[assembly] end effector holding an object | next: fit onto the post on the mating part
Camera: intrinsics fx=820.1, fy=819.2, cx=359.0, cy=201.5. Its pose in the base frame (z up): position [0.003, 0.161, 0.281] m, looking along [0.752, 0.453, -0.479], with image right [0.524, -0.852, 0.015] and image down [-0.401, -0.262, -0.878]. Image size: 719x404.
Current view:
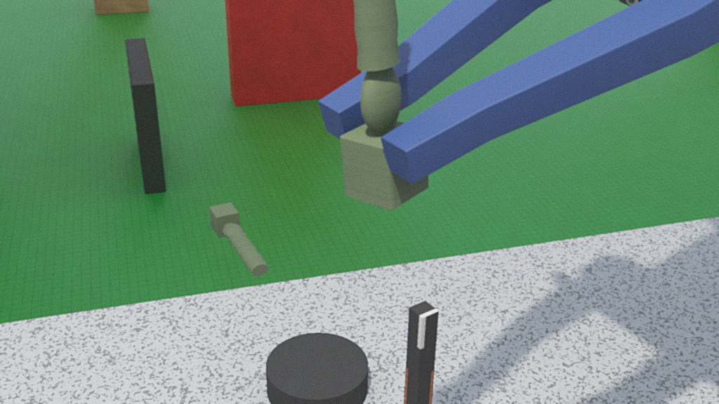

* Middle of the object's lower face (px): (387, 191)
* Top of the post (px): (423, 309)
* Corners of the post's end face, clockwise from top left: (408, 307), (425, 300), (438, 310), (422, 317)
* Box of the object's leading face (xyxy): [343, 173, 430, 211]
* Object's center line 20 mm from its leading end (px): (382, 116)
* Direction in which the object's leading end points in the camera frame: [0.07, 0.89, 0.45]
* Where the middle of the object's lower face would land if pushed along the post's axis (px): (383, 289)

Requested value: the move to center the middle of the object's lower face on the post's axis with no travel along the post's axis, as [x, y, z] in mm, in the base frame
[-1.9, -13.1, 0.0]

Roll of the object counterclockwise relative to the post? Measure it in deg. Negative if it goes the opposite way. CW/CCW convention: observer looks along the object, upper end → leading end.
14.3

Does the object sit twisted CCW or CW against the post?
It sits twisted 14.3° CCW.

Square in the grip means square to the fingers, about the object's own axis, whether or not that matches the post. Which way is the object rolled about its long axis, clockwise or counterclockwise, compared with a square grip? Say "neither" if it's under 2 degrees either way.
Counterclockwise

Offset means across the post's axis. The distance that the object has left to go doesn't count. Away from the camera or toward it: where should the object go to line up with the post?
Toward it

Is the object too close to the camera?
No.

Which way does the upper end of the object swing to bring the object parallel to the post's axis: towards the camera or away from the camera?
Towards

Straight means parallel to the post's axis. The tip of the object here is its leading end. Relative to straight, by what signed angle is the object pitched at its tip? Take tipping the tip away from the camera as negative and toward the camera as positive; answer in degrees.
+1.6°

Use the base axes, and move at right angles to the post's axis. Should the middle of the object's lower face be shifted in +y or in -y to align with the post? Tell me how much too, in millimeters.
13.1 mm -y

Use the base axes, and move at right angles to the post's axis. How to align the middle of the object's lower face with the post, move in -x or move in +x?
-x
